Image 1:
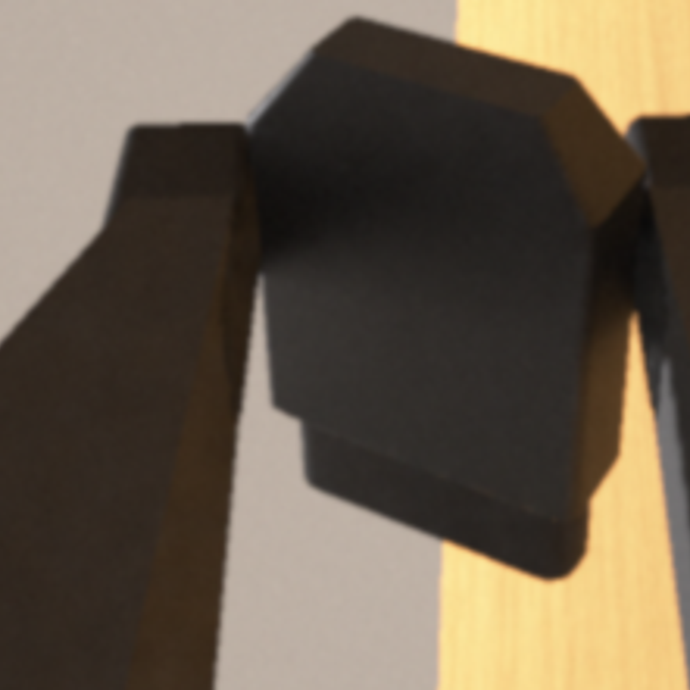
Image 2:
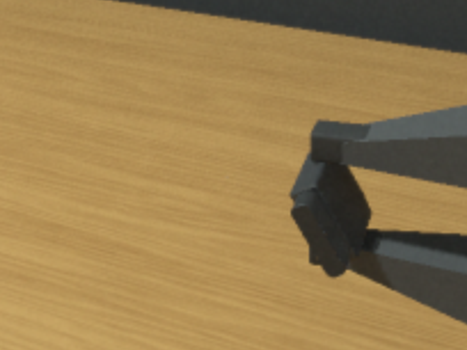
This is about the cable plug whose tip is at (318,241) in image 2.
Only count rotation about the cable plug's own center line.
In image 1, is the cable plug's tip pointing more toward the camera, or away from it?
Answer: away

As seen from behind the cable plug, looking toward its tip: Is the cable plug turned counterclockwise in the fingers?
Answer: no

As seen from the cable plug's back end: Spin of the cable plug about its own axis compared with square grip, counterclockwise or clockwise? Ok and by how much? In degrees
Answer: clockwise, 30 degrees

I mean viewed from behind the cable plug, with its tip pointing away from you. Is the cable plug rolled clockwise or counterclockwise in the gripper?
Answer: clockwise

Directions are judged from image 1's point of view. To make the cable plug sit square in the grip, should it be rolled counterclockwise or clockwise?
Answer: counterclockwise
